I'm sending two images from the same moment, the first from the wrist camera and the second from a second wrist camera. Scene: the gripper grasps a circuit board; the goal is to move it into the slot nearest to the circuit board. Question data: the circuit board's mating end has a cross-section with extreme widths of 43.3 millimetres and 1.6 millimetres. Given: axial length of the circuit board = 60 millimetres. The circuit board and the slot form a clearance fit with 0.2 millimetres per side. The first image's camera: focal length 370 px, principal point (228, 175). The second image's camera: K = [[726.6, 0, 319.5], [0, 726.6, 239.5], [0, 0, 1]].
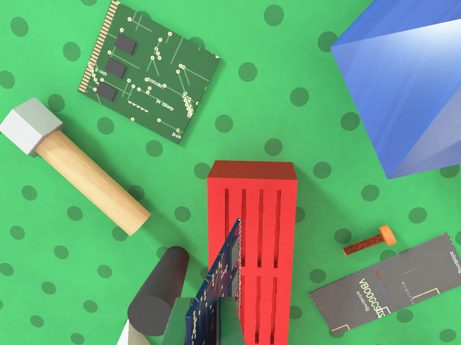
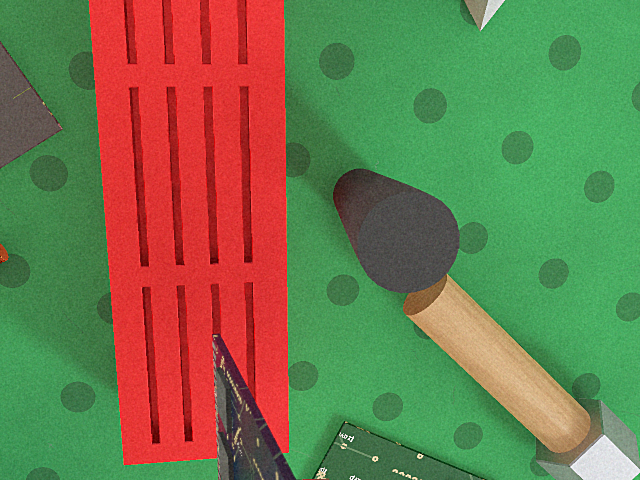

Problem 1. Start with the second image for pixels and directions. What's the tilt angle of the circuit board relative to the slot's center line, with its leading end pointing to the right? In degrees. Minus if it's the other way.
-9.2
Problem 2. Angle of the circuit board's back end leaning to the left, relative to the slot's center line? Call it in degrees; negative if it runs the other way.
-9.2
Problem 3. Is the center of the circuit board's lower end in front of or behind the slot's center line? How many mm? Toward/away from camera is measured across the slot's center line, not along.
0.0 mm
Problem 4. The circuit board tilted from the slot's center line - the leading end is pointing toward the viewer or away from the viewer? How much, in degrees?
away, 2.1°
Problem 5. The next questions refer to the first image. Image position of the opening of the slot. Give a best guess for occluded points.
(243, 229)
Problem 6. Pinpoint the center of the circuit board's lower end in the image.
(239, 263)
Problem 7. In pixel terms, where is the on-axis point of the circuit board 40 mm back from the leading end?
(212, 329)
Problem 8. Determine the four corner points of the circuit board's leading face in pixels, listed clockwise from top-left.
(237, 218), (241, 218), (240, 305), (237, 305)
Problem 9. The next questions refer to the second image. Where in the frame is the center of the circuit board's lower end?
(219, 427)
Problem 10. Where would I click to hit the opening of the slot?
(218, 364)
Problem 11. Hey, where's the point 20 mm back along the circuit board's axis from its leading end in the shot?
(237, 474)
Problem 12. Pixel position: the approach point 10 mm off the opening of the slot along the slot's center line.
(218, 380)
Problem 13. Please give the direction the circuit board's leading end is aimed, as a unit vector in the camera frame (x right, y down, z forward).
[-0.30, -0.21, 0.93]
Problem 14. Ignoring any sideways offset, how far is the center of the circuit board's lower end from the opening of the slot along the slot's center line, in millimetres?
33.7 mm
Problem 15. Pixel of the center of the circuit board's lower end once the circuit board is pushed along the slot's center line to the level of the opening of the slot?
(218, 363)
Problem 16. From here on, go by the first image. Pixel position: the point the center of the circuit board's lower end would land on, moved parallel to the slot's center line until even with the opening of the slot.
(243, 229)
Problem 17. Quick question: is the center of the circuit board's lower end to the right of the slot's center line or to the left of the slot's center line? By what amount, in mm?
0.0 mm
